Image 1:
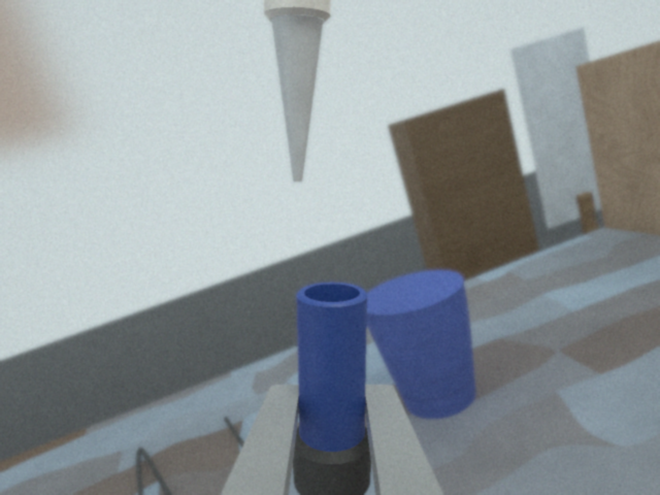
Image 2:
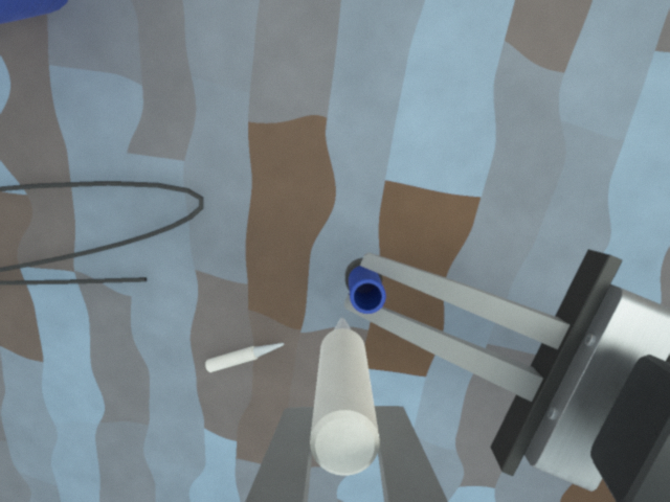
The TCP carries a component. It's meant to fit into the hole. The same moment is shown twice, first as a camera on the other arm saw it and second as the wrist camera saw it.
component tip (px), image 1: [297, 181]
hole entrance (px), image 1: [332, 292]
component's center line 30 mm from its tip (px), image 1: [297, 22]
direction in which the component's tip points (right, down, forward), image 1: [-0.01, 0.97, 0.24]
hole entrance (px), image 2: [367, 296]
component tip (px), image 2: [342, 320]
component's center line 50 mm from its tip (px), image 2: [343, 374]
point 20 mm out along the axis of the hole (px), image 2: [371, 310]
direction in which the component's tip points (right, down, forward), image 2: [0.00, -0.14, 0.99]
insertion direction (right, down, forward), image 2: [0.01, -0.15, 0.99]
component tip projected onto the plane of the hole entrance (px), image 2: [341, 305]
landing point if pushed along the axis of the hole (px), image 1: [299, 280]
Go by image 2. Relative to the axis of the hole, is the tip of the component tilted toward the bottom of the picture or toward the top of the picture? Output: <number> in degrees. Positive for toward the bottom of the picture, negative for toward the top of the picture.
0.9
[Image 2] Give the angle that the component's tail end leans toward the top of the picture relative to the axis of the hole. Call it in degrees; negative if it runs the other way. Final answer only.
0.9
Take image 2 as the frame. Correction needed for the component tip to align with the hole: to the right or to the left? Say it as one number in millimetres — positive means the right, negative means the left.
10.1
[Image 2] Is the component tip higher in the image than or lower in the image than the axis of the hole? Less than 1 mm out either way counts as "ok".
lower
